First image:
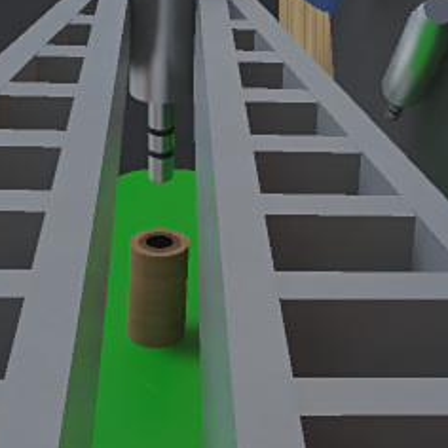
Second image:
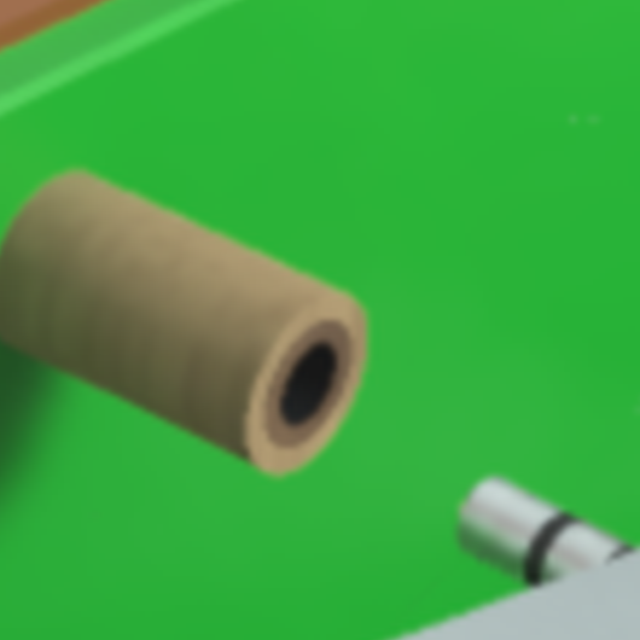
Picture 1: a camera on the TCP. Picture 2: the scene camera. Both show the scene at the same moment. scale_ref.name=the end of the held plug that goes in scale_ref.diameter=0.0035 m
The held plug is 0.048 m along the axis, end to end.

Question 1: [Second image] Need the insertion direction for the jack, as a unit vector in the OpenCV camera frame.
[-0.80, -0.33, 0.51]
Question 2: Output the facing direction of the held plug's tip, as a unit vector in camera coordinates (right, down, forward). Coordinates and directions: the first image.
[-0.06, 0.93, 0.36]
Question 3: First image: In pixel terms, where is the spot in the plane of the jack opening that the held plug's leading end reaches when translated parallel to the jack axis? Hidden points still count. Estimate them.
(158, 252)
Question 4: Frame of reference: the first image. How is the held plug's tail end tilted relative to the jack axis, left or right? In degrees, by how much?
Left, 1 degree
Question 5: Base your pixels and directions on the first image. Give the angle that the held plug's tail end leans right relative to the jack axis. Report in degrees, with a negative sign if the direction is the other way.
-1
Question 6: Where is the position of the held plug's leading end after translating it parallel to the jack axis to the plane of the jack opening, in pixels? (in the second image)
(262, 407)
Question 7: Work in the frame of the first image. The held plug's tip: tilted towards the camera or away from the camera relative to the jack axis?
Away
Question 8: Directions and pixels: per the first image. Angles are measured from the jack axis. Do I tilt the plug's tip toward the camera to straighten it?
Yes.
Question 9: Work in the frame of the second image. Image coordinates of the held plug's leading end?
(474, 510)
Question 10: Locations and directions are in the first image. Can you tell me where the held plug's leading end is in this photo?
(161, 179)
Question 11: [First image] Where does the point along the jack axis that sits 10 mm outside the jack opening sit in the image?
(162, 179)
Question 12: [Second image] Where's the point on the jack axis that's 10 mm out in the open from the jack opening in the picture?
(490, 471)
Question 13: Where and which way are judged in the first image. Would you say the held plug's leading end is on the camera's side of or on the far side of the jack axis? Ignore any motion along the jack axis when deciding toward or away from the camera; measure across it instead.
Camera's side
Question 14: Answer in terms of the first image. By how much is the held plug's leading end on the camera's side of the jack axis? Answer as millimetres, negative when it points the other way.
3
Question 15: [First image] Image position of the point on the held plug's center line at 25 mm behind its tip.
(162, 15)
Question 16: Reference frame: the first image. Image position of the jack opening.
(159, 242)
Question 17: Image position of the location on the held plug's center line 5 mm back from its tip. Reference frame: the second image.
(565, 558)
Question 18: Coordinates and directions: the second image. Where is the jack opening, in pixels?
(308, 383)
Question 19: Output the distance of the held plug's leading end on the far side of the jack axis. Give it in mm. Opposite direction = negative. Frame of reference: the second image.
-3
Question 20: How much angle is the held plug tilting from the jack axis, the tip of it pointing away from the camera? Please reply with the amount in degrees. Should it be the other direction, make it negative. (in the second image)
4
